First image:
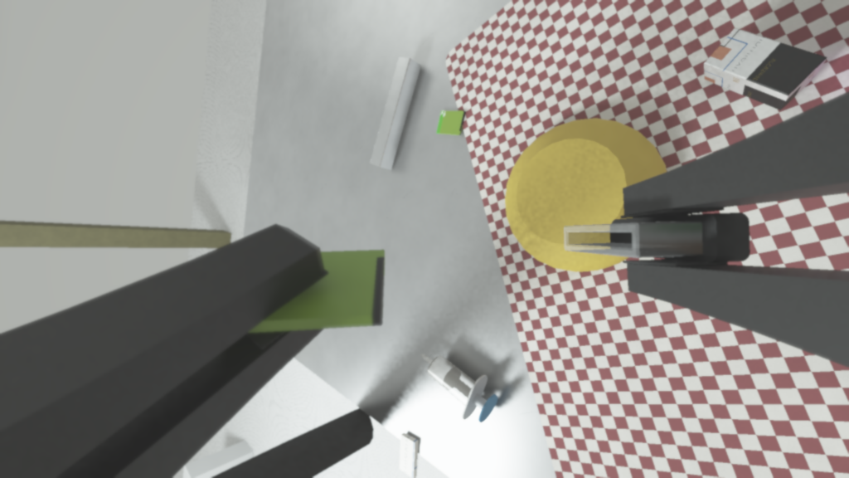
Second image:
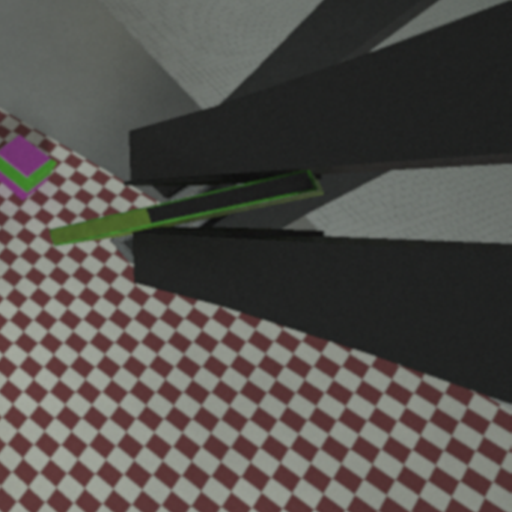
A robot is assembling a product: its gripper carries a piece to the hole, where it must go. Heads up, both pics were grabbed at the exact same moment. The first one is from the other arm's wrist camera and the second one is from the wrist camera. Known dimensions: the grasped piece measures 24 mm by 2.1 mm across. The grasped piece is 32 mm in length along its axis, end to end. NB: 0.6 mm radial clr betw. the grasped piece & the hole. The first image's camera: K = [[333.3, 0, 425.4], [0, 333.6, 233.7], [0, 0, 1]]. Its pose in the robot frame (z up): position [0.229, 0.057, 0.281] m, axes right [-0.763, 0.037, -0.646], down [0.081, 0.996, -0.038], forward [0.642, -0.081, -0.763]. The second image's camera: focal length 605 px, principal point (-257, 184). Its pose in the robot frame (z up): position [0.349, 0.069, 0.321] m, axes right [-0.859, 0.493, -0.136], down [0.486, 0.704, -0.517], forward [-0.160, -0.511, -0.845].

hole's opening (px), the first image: (593, 239)
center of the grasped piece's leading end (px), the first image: (383, 281)
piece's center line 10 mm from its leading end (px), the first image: (331, 283)
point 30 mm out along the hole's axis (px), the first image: (469, 243)
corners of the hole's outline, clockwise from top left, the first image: (566, 232), (630, 232), (630, 248), (566, 244)
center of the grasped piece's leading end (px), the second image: (211, 210)
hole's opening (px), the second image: (178, 213)
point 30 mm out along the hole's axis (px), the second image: (146, 214)
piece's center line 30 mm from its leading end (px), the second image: (169, 212)
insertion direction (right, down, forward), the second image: [0.70, 0.02, 0.71]
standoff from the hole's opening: 49.5 mm
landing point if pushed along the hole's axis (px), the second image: (248, 208)
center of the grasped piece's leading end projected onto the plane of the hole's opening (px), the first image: (622, 271)
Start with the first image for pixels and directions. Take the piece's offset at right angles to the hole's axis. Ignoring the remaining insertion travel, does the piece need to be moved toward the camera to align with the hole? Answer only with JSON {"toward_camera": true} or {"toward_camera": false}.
{"toward_camera": false}
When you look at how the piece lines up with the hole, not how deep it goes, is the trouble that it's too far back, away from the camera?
No
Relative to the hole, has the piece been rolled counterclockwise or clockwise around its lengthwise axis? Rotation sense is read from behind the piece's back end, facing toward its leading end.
clockwise
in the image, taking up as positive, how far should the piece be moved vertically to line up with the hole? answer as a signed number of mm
+7.4 mm
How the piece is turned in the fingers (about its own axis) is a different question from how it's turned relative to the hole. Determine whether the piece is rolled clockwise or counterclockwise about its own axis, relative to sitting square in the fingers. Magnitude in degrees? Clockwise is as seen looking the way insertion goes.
counterclockwise, 14.7°
